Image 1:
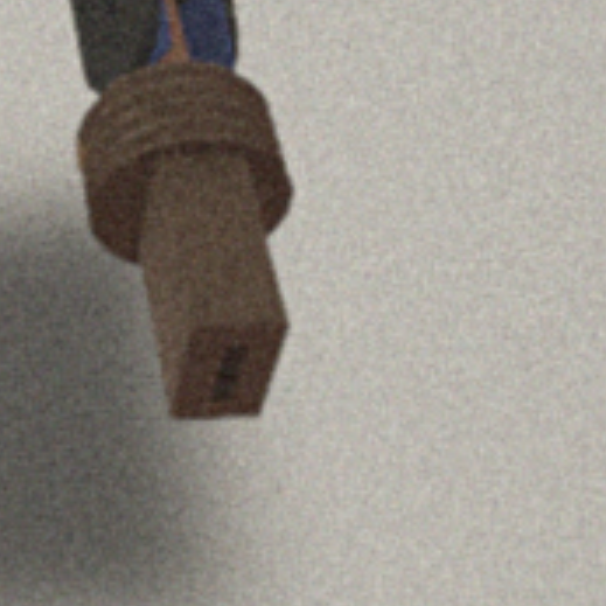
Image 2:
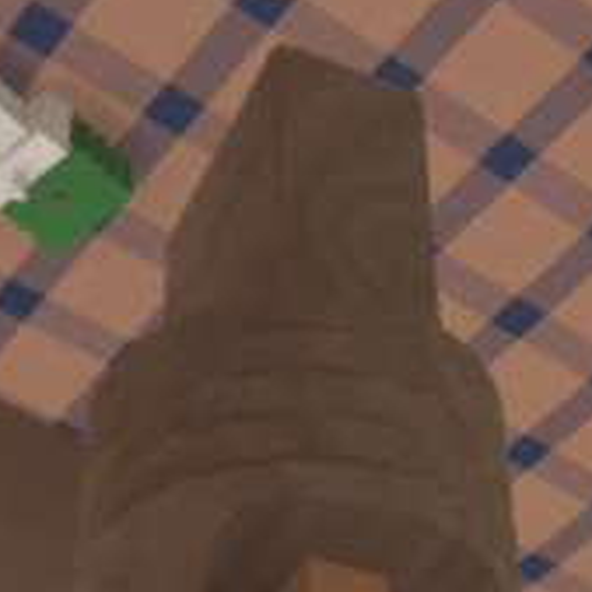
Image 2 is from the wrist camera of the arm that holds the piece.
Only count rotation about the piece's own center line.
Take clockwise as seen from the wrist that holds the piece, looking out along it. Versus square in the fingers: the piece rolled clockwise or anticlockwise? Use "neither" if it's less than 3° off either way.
clockwise
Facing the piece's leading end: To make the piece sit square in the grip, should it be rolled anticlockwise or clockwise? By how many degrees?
25° clockwise
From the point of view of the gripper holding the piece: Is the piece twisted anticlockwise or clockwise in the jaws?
clockwise
